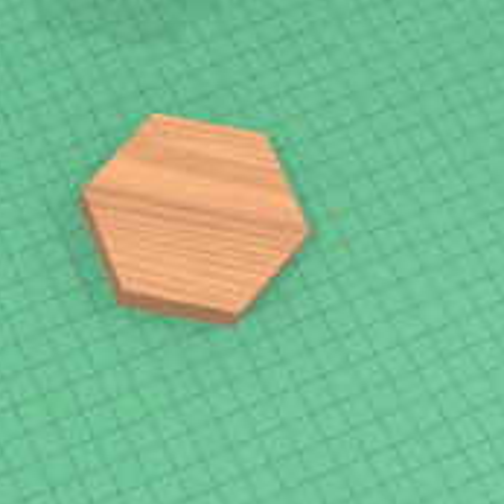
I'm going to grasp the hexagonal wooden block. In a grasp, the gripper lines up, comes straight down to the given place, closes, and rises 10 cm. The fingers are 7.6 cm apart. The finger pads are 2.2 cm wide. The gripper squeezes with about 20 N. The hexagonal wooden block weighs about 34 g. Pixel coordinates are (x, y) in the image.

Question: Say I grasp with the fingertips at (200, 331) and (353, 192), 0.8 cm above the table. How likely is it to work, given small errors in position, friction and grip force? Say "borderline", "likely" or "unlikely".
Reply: borderline
